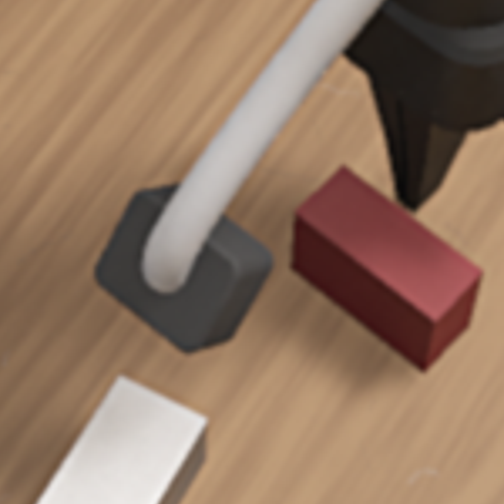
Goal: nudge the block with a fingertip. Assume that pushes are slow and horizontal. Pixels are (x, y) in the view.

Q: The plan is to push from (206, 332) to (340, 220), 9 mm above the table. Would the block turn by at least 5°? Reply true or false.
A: true
